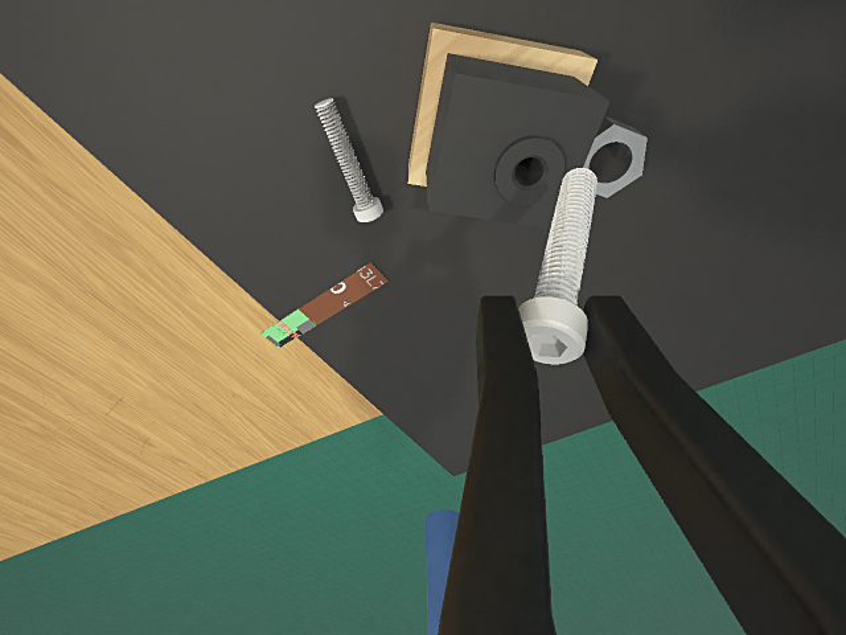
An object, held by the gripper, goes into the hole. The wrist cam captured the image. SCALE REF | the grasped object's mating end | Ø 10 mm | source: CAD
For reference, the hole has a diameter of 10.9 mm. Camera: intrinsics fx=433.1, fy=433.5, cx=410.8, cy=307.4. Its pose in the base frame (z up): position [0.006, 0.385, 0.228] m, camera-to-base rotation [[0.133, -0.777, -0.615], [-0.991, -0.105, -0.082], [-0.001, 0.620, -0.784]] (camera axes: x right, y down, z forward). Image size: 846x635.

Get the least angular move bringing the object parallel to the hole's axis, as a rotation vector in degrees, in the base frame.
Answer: [18, 16, 0]
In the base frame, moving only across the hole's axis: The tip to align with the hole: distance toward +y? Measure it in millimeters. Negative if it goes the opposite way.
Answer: 5
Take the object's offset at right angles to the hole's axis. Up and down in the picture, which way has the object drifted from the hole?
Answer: Up
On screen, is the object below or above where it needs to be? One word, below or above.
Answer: above
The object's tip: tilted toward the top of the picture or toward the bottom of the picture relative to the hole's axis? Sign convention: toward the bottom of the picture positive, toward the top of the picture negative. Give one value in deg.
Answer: -13
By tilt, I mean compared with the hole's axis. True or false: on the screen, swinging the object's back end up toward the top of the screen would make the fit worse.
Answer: False
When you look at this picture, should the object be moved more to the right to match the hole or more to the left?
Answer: left
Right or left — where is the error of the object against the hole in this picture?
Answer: Right
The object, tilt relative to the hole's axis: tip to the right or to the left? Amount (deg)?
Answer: 20 degrees right
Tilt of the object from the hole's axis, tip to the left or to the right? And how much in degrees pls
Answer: 20 degrees right
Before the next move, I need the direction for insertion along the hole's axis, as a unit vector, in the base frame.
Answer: [0.00, 0.00, -1.00]
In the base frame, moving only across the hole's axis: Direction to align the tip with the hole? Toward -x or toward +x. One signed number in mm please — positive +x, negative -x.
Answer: -11
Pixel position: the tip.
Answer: [579, 181]
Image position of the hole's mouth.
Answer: [529, 173]
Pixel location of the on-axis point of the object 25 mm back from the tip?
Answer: [568, 236]
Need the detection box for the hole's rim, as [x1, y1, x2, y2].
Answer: [515, 158, 544, 187]
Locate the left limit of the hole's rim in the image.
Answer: [515, 173]
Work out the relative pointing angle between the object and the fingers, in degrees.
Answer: 24
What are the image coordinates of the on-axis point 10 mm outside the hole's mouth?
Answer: [535, 183]
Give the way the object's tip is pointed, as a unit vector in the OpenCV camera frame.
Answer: [0.34, -0.75, 0.57]
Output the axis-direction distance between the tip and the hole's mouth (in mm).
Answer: 33
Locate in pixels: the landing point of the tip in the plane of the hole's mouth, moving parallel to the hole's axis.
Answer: [551, 145]
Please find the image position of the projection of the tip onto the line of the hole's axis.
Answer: [552, 213]
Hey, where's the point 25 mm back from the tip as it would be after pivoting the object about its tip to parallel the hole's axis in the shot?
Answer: [610, 220]
